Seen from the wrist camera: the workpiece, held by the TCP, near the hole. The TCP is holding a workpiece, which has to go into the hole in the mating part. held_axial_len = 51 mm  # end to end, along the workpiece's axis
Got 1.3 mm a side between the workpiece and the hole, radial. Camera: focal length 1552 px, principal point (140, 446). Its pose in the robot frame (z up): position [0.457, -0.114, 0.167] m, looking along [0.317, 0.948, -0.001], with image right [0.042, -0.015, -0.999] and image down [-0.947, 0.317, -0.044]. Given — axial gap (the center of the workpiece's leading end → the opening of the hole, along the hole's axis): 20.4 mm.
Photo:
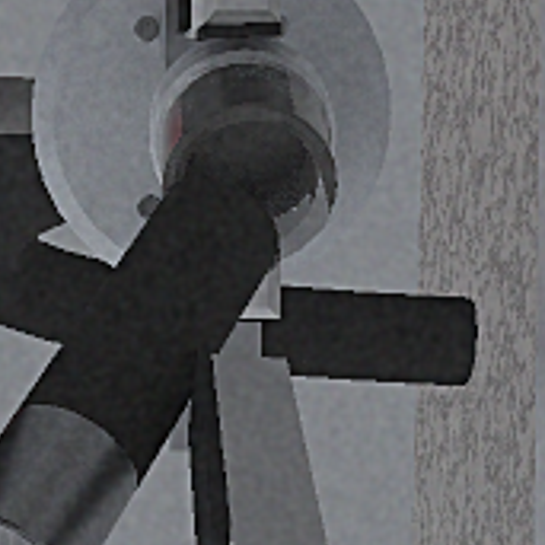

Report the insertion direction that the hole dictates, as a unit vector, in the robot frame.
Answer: [0.78, 0.63, 0.02]
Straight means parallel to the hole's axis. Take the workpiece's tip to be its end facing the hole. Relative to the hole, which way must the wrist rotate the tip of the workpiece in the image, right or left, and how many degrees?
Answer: Left, 28.6 degrees
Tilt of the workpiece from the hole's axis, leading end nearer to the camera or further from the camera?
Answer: nearer
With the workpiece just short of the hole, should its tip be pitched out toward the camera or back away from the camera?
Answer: Back away from the camera
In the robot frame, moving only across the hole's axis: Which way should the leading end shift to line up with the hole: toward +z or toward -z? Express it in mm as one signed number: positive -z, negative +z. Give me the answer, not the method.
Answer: 5
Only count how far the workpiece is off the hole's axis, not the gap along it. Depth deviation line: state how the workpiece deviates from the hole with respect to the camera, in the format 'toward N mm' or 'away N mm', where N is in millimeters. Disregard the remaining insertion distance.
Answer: toward 5 mm
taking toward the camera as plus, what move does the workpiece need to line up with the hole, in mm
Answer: -5 mm
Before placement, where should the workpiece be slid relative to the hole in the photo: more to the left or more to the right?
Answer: It should be slid more to the right.
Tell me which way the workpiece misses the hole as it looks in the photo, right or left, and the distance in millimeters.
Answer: Left, 4 millimeters
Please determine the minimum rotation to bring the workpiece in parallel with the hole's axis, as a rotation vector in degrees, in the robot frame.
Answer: [16, -20, 20]
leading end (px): (221, 224)
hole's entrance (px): (249, 189)
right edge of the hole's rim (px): (317, 179)
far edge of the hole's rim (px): (257, 250)
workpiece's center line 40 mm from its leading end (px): (53, 485)
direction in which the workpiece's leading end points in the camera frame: [0.44, -0.72, 0.54]
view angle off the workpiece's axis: 48.6 degrees
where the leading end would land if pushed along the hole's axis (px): (214, 155)
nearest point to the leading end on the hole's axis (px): (260, 260)
